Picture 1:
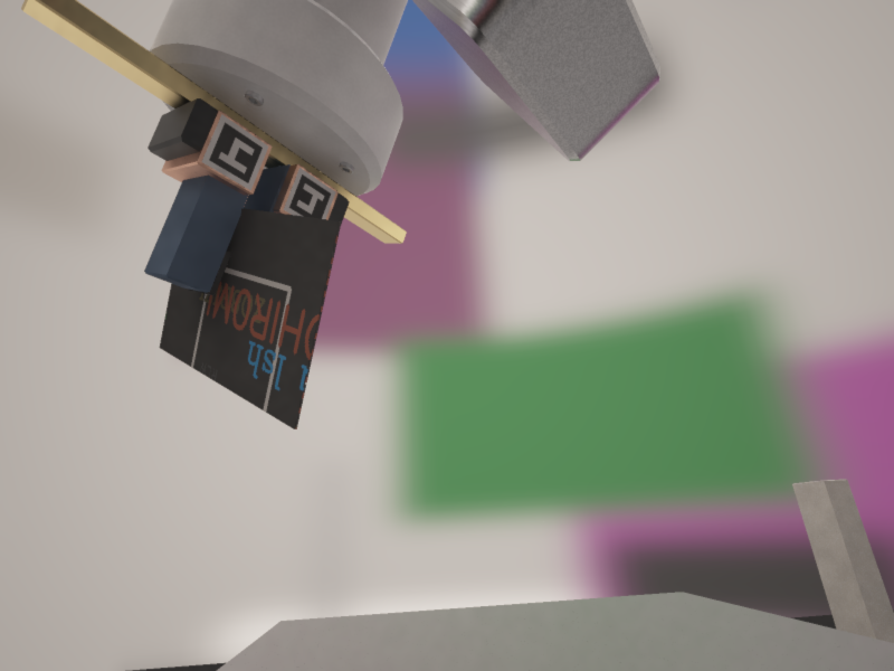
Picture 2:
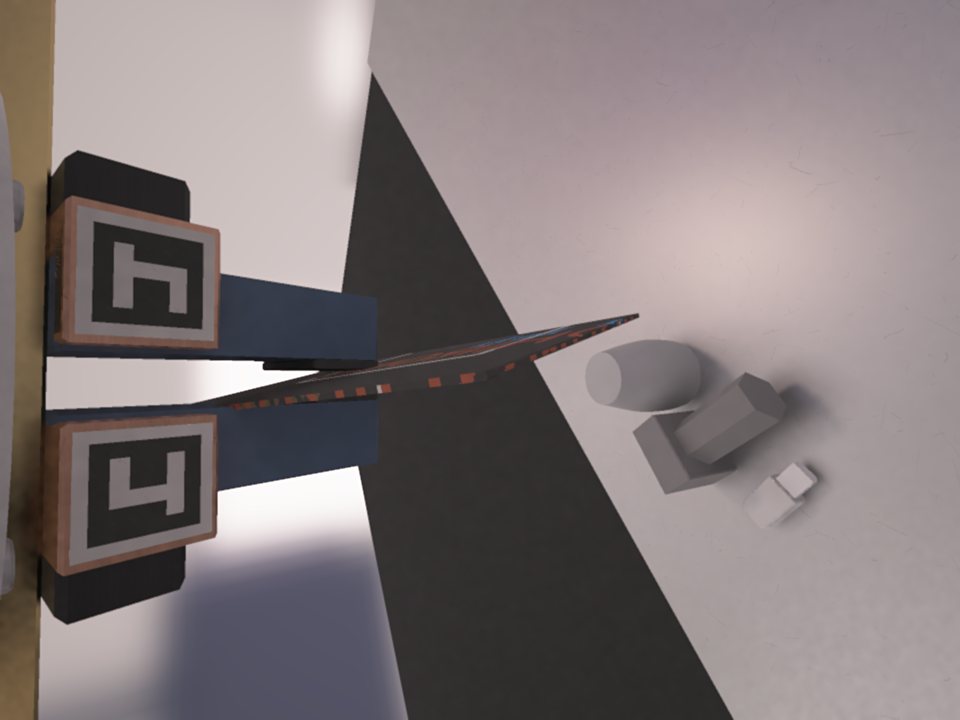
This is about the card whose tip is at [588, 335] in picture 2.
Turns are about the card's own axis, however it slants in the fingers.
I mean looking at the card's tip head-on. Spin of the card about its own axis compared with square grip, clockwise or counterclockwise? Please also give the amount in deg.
12 deg counterclockwise

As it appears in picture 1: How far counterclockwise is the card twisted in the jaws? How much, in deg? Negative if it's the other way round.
12

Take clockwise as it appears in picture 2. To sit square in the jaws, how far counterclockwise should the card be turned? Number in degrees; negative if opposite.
-12

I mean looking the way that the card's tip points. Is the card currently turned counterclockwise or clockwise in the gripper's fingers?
clockwise
